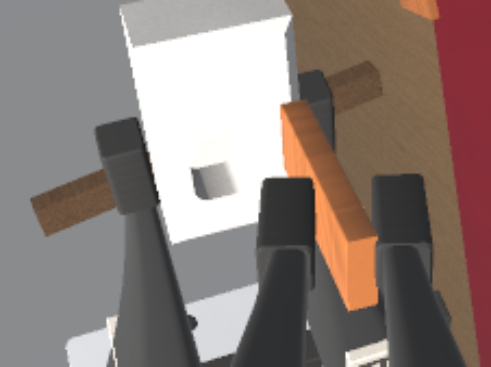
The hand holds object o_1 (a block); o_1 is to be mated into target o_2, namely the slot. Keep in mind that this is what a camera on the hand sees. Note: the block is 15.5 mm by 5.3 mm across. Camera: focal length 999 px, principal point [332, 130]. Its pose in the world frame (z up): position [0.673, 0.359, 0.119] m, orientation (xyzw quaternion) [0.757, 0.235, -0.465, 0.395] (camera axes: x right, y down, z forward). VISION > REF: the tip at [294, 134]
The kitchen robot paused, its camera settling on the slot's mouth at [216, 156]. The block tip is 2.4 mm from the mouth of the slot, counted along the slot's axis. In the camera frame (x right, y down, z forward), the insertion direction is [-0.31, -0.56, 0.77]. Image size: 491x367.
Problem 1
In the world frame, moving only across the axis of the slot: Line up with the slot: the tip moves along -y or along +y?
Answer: -y
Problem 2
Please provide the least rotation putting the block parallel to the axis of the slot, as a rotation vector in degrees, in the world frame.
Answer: [0, 0, 0]
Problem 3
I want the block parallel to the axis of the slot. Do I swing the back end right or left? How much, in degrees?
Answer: 0 deg
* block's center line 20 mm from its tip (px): [325, 197]
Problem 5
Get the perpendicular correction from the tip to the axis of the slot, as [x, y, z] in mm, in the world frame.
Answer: [-1.7, -1.8, 15.6]
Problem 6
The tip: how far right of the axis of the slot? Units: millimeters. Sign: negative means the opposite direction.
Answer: 15.7
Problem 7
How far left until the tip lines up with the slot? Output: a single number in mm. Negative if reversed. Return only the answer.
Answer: 15.7
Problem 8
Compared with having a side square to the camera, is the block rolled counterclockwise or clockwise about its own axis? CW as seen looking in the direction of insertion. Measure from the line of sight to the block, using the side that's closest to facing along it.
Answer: clockwise
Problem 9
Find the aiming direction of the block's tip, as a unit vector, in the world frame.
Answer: [-0.94, -0.30, -0.14]
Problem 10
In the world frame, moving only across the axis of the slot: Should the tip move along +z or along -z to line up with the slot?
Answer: +z
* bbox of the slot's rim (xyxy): [181, 107, 247, 203]
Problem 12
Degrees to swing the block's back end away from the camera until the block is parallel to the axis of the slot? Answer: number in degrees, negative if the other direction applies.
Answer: 0
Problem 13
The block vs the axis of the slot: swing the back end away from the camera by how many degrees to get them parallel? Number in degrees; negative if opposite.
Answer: 0
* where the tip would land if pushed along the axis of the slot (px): [291, 127]
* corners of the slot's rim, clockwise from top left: [181, 119], [236, 107], [247, 190], [196, 203]
